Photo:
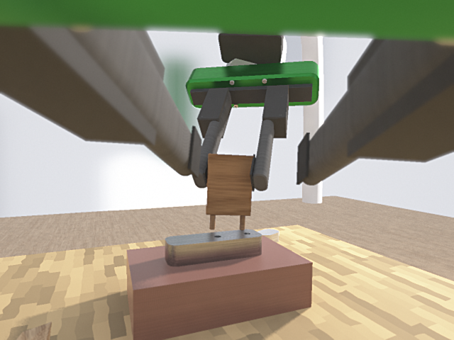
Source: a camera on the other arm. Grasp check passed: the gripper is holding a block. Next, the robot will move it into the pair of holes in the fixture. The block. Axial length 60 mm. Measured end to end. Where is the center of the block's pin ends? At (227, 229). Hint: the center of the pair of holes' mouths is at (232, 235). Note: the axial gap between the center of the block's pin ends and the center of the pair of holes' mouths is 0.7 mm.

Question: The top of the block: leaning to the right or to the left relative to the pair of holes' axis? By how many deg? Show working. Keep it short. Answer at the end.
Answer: Tip at (227, 229)
50 mm back along its center line: (230, 167)
If it were straight, that would be at (227, 167)
The difference has a component of 2.4 px to the right
At about 1.26 px/mm, that's 2.4 / 1.26 = 1.9 mm
Its top leans asin(1.9 / 50) = 2° that way, so its tip points to the left
So: right, 2 deg
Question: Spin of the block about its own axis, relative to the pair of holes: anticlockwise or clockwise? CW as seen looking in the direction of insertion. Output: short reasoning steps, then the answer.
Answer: Across its tip, its midline runs from (209, 229) to (244, 230)
Matched to the pair of holes, that would run from (210, 230) to (243, 228)
So it's rolled about 14° clockwise
So: clockwise
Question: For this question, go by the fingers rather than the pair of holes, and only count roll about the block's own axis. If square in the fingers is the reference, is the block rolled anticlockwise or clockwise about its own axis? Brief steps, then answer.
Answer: Across its tip, its midline runs from (209, 229) to (244, 230)
Square in the fingers, that would run from (210, 227) to (244, 231)
So it's rolled about 21° anticlockwise
So: anticlockwise
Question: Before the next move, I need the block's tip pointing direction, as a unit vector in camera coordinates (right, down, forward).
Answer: [-0.05, 1.00, 0.04]
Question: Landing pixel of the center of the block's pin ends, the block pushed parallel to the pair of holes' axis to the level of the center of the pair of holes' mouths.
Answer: (227, 230)
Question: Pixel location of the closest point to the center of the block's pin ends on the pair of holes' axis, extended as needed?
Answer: (232, 234)
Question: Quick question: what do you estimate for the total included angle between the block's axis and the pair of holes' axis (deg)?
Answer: 2 deg
